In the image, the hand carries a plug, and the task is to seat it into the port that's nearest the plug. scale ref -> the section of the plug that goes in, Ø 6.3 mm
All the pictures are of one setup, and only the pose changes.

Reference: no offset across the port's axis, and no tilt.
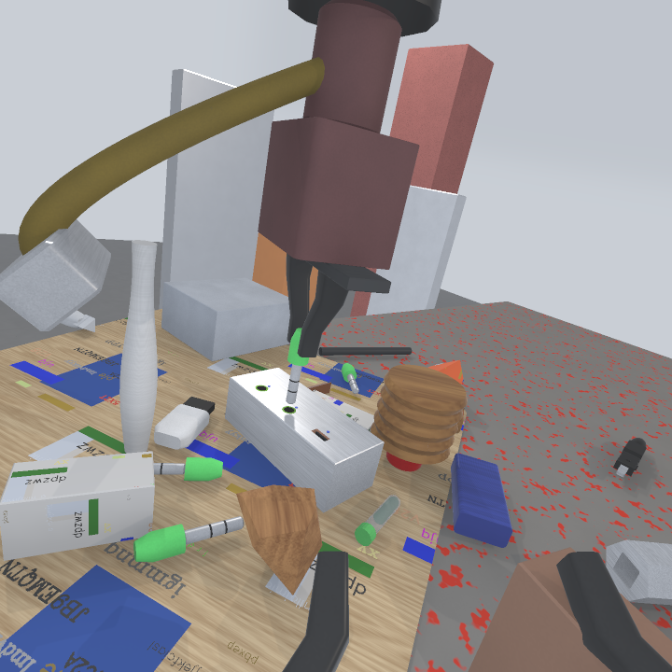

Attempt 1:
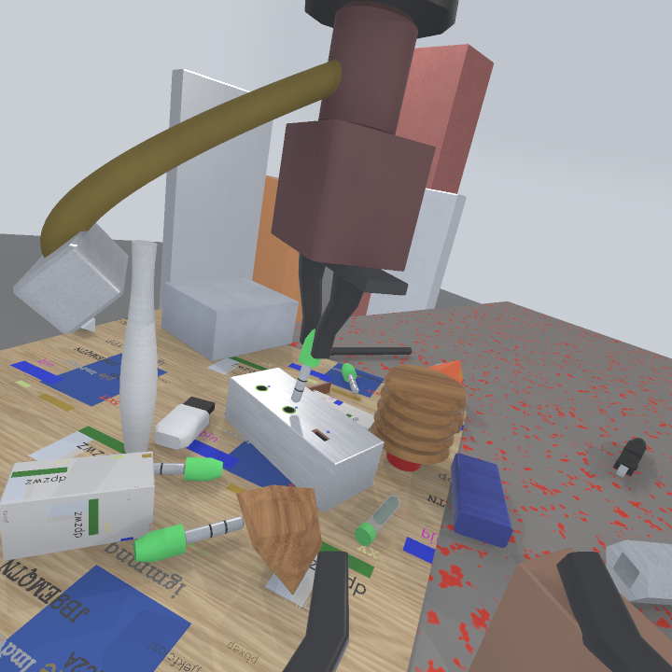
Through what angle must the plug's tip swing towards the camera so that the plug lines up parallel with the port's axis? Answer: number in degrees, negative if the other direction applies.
2

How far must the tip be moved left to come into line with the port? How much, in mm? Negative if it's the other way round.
2.8

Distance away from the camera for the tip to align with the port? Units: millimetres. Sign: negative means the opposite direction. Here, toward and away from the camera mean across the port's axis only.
-1.8

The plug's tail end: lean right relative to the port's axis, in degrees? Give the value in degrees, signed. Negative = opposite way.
7
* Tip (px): [295, 400]
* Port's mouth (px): [289, 409]
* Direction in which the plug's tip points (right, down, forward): [-0.32, 0.88, 0.36]

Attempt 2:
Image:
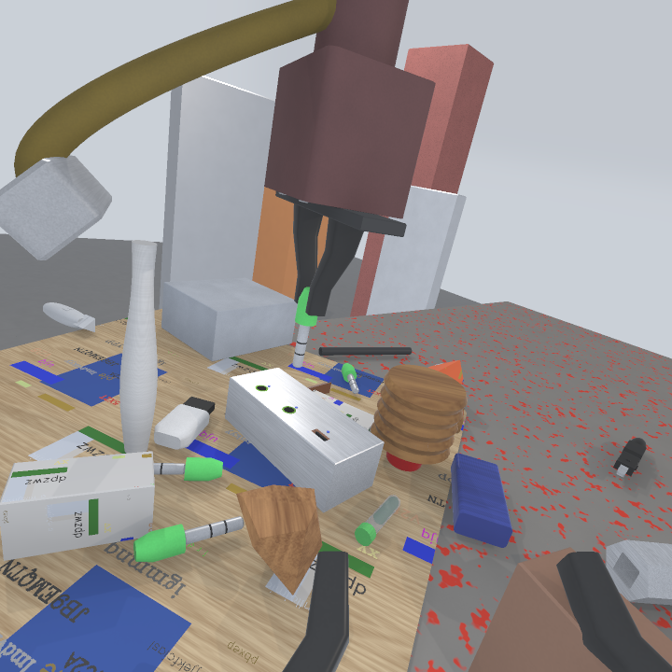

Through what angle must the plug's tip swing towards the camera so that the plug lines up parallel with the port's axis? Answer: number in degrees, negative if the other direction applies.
1

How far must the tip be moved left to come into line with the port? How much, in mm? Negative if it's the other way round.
0.1

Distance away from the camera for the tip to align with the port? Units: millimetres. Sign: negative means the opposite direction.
0.0

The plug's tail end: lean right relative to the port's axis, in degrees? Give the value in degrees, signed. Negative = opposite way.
0
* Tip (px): [297, 366]
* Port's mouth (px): [289, 409]
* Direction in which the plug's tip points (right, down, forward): [-0.20, 0.92, 0.35]

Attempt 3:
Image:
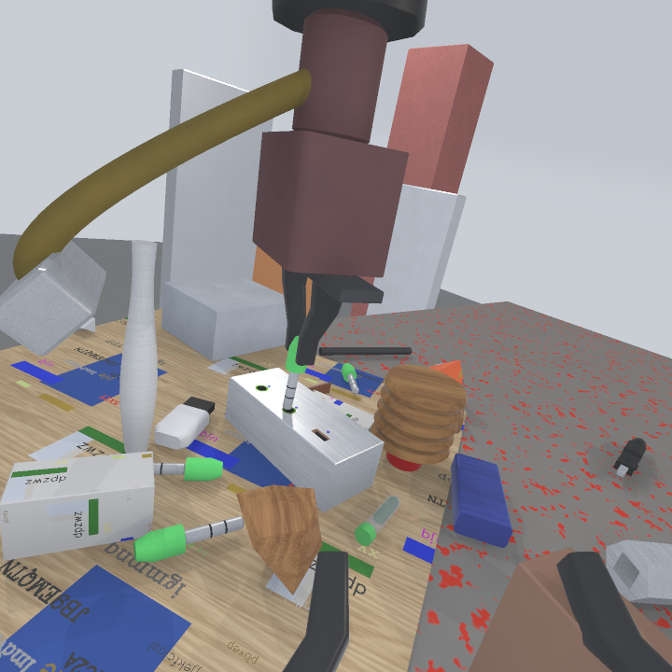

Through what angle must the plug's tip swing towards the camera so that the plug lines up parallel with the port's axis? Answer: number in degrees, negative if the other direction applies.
2

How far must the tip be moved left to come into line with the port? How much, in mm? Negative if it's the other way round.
-1.6

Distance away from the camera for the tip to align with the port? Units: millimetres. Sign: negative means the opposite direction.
-1.6

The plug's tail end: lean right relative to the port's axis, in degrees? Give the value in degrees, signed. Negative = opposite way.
2
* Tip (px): [286, 407]
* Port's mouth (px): [289, 409]
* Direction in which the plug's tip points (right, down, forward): [-0.22, 0.90, 0.37]

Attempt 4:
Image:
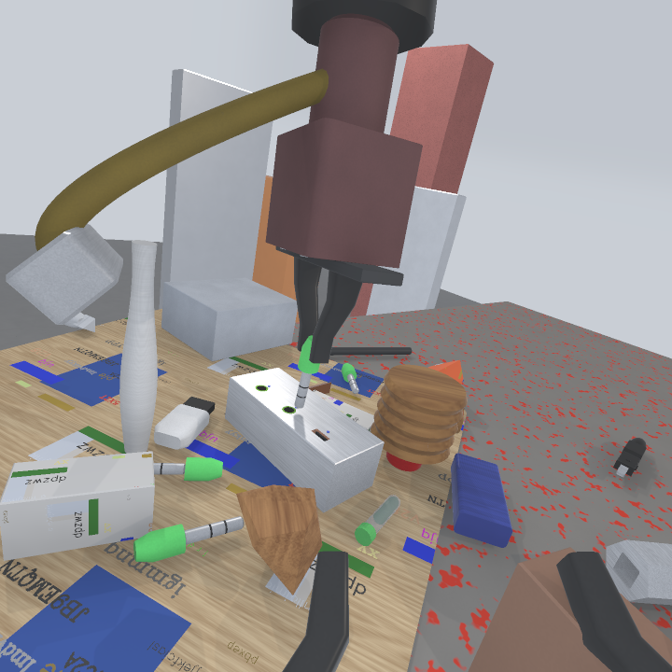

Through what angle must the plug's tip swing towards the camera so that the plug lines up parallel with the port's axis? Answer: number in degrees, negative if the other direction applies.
6

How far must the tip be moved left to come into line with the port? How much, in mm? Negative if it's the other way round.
5.9

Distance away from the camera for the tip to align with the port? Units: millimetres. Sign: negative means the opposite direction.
0.1

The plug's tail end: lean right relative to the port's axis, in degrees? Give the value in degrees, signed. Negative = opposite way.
2
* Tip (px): [298, 406]
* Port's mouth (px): [289, 409]
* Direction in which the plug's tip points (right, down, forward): [-0.23, 0.87, 0.43]

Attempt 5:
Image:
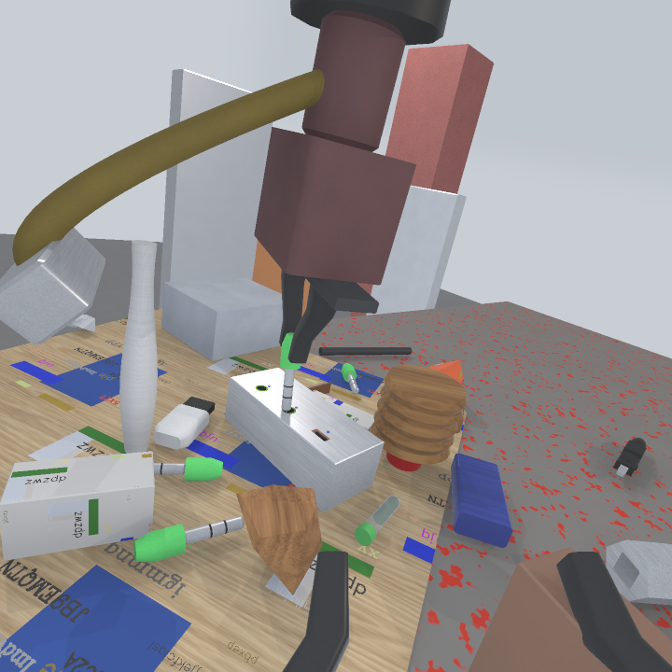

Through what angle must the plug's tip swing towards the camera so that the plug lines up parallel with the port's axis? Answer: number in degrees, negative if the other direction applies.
-6

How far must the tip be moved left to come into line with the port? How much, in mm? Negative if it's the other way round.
-2.0

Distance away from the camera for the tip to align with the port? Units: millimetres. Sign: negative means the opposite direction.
0.9

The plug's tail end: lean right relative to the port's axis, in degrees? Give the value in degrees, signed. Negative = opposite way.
-4
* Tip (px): [286, 409]
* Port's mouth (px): [289, 409]
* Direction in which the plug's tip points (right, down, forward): [-0.12, 0.96, 0.24]

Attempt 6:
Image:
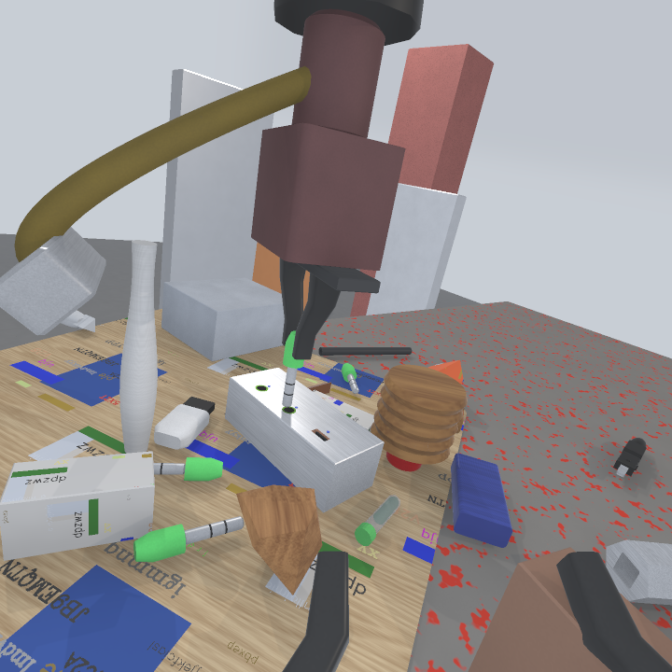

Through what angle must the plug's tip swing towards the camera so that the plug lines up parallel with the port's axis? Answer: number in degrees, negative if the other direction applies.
-1

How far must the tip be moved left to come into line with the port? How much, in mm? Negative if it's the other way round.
-2.0

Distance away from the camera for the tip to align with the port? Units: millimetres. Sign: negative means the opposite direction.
-1.6

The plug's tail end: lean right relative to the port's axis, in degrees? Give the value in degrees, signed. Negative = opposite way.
-1
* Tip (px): [286, 405]
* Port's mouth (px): [289, 409]
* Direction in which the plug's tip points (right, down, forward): [-0.17, 0.93, 0.32]

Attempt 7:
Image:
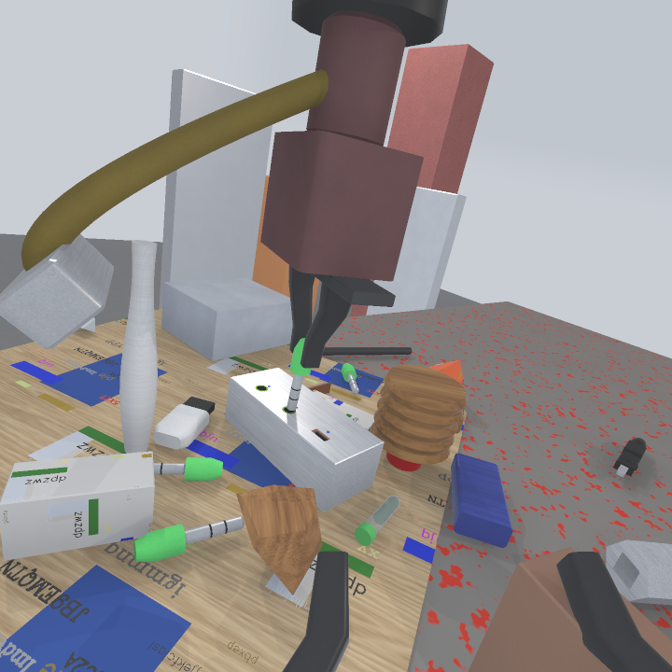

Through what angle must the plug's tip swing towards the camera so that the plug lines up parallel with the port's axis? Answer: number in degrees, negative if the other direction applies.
5

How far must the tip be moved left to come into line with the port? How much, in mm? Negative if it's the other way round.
1.2

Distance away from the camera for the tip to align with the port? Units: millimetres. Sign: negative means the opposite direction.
-0.8

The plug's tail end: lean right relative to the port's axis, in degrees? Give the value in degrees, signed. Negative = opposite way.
2
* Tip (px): [291, 408]
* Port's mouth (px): [289, 409]
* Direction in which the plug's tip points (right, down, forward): [-0.23, 0.88, 0.42]
